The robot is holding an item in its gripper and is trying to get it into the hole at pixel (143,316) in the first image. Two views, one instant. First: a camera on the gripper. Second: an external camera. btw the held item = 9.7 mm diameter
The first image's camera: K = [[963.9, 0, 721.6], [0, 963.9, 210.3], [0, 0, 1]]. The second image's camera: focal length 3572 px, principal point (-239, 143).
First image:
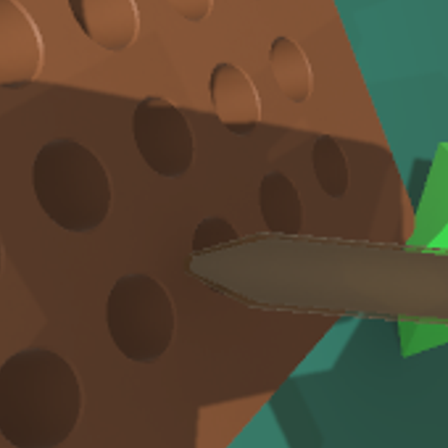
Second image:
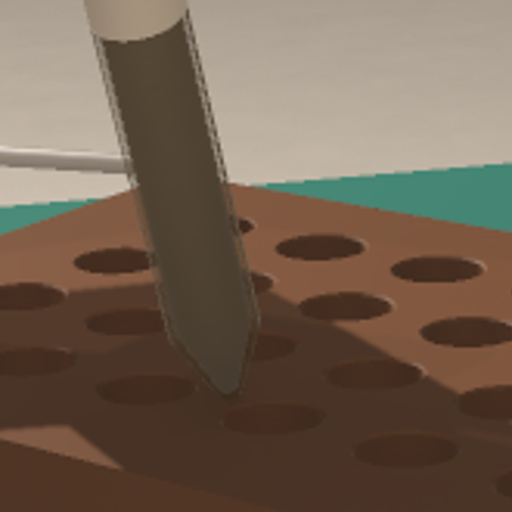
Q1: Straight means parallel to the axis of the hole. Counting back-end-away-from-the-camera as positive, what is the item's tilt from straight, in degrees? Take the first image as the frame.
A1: 13 degrees

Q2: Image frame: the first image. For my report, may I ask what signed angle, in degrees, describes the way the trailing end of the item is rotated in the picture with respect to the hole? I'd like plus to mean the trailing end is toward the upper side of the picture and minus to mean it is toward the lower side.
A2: -17°

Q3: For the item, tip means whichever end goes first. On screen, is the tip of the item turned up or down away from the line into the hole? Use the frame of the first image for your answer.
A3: up

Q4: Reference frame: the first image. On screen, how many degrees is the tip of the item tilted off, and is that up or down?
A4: 17°, up

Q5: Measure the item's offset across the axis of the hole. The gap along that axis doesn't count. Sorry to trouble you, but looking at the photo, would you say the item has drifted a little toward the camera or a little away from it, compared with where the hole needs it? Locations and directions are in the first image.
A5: away

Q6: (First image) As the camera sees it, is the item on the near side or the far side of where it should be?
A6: the far side

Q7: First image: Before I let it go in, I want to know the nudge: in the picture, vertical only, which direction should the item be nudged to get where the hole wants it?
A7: Down

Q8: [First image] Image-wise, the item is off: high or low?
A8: High

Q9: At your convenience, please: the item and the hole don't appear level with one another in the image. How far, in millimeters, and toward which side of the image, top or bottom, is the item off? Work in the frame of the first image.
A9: Toward the top, 5.3 mm
